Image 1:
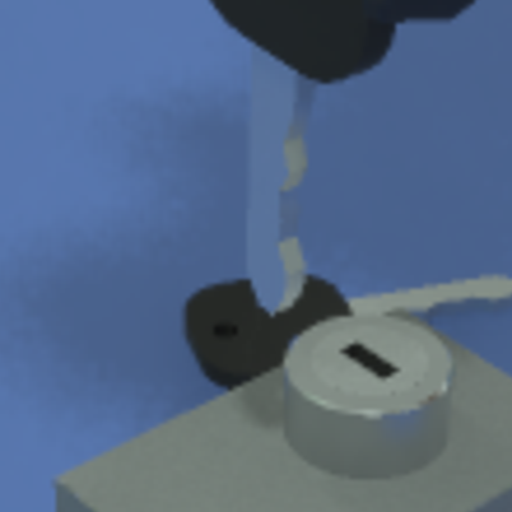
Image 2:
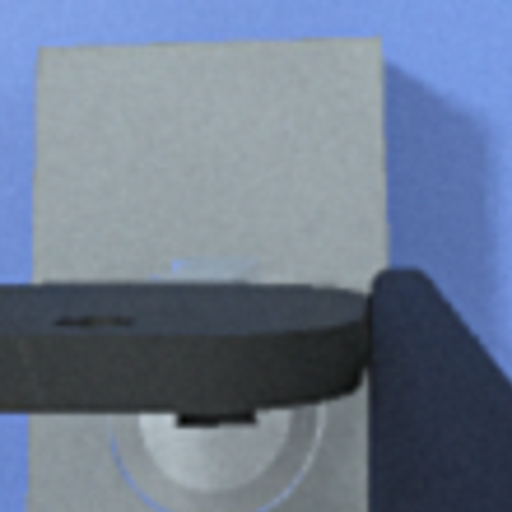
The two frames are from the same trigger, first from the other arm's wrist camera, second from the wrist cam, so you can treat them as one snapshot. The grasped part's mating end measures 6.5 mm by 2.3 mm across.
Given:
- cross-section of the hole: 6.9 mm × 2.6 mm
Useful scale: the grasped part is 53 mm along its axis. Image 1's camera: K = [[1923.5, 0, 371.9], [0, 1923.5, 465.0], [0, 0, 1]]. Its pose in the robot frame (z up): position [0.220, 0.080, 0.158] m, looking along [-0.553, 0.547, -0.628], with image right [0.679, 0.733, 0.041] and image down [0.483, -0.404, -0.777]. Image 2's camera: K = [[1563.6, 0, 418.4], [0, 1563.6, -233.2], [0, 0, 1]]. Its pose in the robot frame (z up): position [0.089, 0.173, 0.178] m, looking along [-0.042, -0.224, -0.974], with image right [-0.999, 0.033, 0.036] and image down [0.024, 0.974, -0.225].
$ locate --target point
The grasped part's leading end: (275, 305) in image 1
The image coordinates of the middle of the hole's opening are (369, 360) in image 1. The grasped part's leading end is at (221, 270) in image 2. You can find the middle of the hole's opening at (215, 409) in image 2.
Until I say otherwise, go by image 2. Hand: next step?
Swing the grasped part's rear end 2.1° right, pivoting on its tip. Twist it 2.1° counterclockwise, as seen from its rear end. Move the grasped part 1 mm left and 12 mm down in the image. Then guide it straight in.
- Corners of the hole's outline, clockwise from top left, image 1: (338, 350), (357, 341), (401, 371), (382, 380)
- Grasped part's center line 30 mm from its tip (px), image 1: (285, 31)
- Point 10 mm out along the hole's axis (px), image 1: (373, 281)
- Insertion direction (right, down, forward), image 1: [-0.04, 0.78, 0.63]
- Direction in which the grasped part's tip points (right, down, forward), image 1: [-0.06, 0.76, 0.65]
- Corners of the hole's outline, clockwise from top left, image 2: (174, 394), (256, 391), (257, 425), (174, 428)
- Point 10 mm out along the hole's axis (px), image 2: (203, 432)
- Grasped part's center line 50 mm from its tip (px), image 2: (88, 363)
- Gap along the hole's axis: 11 mm
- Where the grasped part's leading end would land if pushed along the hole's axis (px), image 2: (233, 258)
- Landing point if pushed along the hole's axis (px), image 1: (274, 397)
